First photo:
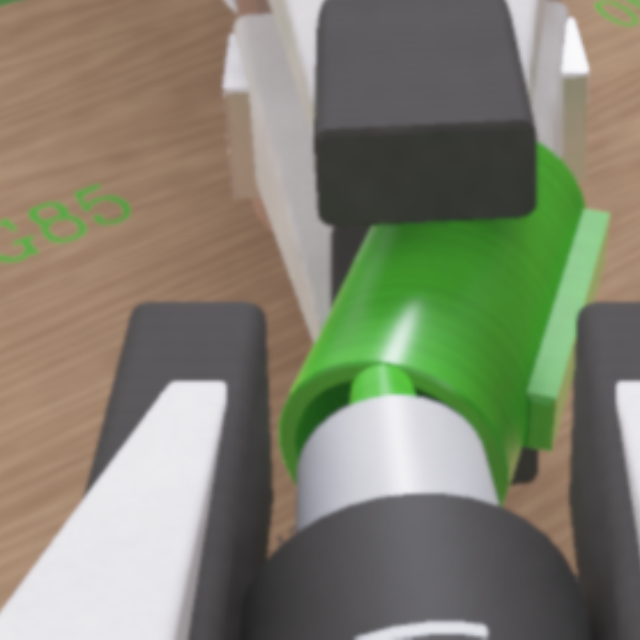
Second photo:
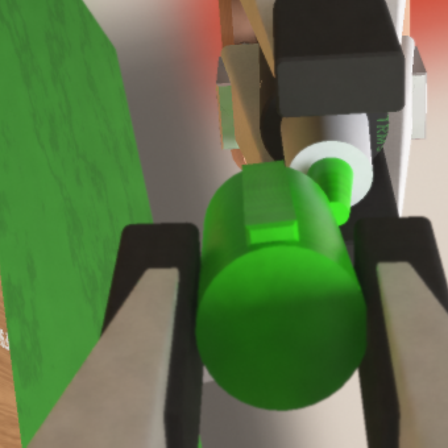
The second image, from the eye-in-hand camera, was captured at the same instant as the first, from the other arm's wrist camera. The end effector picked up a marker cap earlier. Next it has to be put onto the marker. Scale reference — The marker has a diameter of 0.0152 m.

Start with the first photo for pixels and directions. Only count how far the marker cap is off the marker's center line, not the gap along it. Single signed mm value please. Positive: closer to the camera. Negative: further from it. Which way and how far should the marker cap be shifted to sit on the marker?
10

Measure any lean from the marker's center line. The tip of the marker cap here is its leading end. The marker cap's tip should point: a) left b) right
b

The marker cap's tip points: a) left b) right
a

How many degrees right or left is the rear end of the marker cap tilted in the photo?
20° right.
